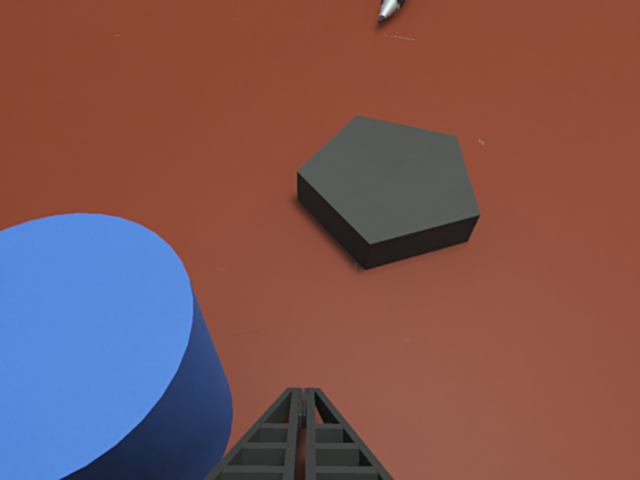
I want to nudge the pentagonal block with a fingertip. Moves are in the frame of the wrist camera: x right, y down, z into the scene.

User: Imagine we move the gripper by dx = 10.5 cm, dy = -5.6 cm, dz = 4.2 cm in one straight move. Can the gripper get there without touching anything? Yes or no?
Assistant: Yes

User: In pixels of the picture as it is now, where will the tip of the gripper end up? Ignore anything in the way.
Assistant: [574, 214]

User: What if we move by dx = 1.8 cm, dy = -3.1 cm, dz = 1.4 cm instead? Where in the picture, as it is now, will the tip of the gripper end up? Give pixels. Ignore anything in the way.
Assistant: [358, 286]
